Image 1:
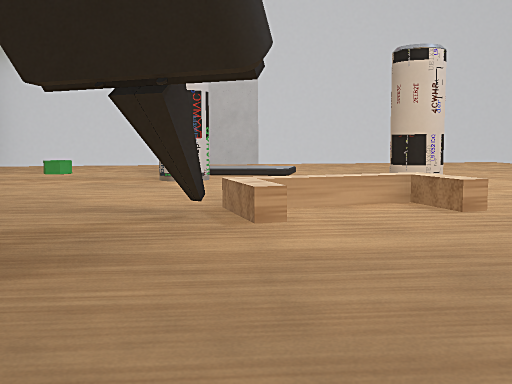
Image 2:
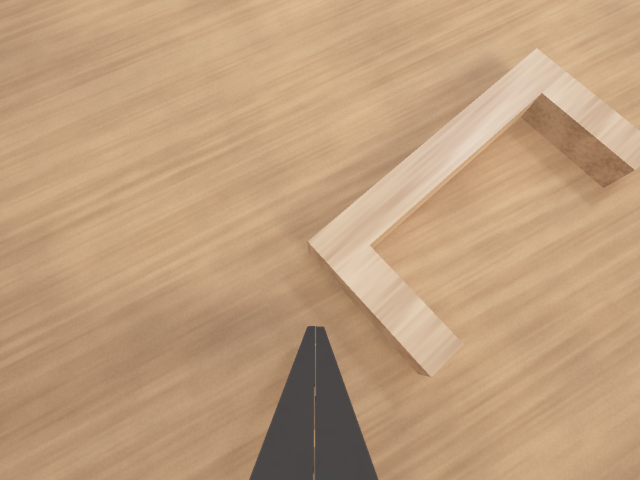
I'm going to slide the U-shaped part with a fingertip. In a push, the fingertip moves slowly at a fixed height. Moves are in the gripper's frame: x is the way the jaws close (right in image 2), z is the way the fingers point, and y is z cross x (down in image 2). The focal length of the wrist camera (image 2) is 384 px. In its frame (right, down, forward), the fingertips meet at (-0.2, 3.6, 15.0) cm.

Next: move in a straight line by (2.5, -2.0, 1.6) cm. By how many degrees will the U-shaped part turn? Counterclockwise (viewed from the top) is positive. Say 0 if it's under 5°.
0

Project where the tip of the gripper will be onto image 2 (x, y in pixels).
(378, 267)

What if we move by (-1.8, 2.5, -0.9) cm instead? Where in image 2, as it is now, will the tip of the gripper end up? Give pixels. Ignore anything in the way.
(269, 398)

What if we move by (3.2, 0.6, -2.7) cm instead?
(412, 395)

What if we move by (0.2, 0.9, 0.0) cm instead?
(320, 349)
